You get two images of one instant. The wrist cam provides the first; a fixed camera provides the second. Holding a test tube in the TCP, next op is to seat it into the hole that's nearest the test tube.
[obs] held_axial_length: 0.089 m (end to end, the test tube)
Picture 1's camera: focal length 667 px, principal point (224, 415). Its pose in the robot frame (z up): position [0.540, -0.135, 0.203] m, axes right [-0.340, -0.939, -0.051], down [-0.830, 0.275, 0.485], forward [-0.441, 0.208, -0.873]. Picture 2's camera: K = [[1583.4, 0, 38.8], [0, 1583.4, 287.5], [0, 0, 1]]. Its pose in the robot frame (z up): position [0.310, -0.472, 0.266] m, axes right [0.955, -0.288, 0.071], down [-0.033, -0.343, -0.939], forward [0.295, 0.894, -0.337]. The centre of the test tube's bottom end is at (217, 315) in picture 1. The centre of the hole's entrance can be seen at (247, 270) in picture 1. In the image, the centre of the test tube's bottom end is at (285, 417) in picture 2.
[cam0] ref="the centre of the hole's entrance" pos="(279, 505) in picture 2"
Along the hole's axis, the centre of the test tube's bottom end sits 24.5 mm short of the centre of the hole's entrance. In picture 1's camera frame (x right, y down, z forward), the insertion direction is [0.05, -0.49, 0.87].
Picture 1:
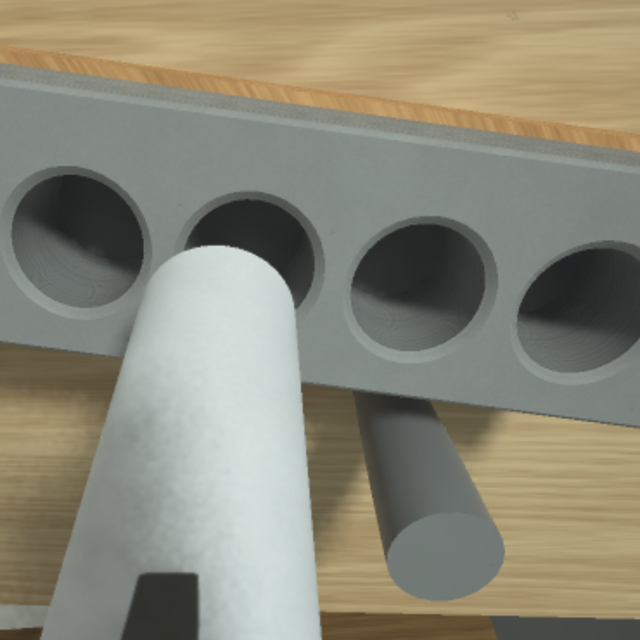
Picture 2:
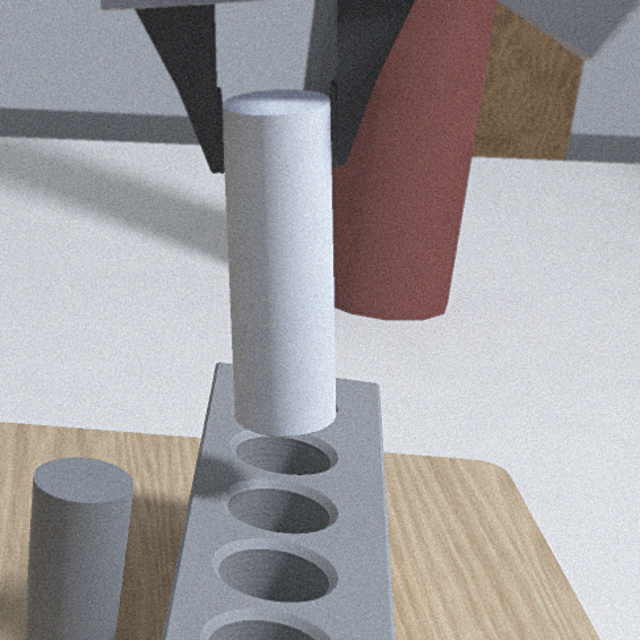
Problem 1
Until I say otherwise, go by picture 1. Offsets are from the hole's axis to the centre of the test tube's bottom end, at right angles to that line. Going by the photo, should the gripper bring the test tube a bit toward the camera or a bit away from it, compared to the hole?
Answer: A bit toward the camera, 1.5 mm.

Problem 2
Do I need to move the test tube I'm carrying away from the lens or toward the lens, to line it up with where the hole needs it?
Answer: I need to move it toward the lens.

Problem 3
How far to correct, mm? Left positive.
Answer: -4.7 mm

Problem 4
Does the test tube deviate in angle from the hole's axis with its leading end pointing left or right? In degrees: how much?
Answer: left, 1.4°

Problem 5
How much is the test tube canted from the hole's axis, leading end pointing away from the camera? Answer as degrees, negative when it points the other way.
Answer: -8.6

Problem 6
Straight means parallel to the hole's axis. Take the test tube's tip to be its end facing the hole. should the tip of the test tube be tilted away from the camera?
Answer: yes

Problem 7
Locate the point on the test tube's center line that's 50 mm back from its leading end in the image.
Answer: (196, 520)

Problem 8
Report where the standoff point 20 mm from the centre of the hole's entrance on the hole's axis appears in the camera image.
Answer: (245, 302)

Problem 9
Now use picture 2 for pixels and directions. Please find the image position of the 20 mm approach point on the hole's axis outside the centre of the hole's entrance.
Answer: (288, 440)

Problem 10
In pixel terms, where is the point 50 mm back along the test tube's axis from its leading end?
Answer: (279, 245)

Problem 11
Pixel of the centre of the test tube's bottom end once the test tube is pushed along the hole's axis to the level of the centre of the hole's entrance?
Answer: (274, 497)

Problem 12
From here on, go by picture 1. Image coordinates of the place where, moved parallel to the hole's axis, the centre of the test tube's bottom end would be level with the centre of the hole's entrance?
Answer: (224, 274)

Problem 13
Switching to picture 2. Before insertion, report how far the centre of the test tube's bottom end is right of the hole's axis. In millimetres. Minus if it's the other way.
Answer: -1.7
